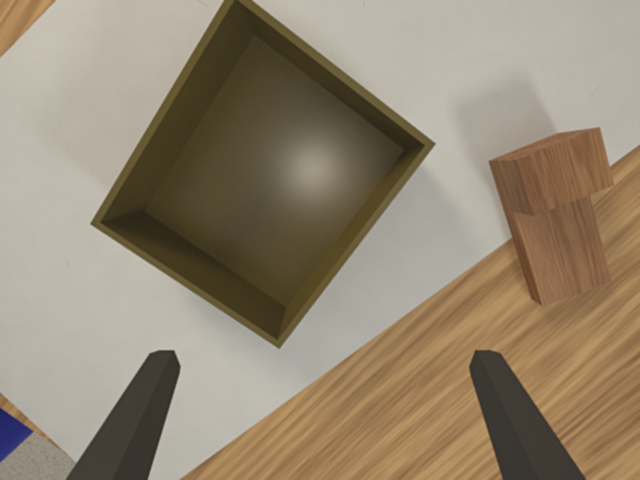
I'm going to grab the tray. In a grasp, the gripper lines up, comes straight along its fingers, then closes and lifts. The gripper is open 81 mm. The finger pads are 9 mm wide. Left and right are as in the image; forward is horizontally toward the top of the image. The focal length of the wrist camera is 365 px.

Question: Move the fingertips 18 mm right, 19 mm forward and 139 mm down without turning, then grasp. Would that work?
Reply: Yes.

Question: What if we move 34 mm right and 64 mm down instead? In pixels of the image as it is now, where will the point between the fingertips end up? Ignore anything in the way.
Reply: (399, 284)

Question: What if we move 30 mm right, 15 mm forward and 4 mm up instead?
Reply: (440, 312)

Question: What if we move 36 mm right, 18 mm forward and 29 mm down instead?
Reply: (429, 267)

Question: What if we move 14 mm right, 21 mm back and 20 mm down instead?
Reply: (364, 383)

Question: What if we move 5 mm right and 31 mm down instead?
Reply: (337, 313)
